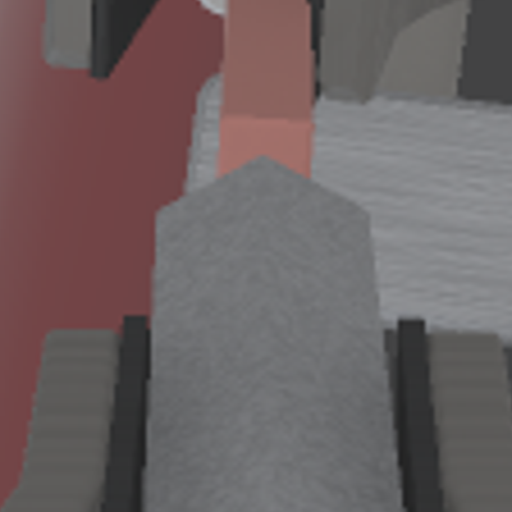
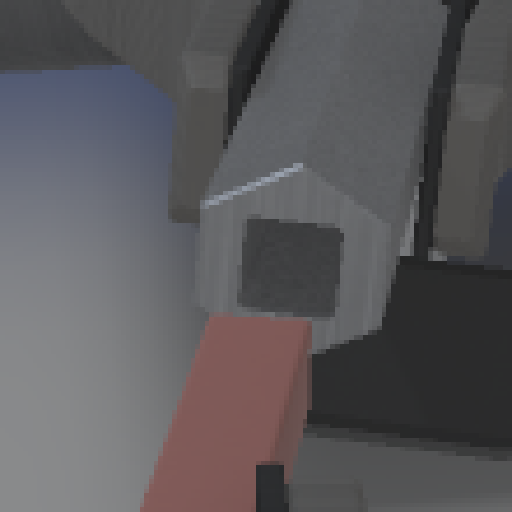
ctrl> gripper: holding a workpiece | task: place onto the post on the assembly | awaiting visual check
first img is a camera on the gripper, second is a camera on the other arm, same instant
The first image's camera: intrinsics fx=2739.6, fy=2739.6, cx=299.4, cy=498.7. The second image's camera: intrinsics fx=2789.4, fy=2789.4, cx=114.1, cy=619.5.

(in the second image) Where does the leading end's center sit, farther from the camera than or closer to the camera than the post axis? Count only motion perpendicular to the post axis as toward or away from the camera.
farther

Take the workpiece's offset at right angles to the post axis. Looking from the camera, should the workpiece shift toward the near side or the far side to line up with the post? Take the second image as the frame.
Near side

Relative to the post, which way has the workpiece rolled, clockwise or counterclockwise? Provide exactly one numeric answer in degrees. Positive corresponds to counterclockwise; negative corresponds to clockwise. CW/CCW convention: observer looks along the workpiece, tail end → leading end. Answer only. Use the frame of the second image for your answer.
4

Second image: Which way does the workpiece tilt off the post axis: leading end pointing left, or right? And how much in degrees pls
1 degree left

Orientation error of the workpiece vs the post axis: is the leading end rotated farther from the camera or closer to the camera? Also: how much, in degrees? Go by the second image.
1 degree farther

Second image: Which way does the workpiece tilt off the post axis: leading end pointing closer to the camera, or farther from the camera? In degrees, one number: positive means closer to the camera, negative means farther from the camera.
-1
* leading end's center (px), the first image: (262,264)
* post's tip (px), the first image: (264,165)
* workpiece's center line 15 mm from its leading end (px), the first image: (266,376)
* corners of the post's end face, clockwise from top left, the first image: (227,125), (307,130), (301,204), (222,199)
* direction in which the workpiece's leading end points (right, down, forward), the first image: [-0.03, -0.50, 0.86]
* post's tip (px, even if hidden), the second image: (259,361)
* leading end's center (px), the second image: (290,268)
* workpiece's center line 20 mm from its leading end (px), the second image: (326,166)
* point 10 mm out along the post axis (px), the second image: (278,301)
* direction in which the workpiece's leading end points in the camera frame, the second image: [-0.19, 0.48, -0.86]
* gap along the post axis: 18 mm
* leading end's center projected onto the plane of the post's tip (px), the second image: (257,375)
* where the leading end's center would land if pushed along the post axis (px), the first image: (264,152)

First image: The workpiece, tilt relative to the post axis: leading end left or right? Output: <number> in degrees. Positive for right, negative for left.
-1

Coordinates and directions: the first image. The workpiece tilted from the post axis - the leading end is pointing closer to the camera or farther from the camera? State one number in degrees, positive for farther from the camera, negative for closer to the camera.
-1
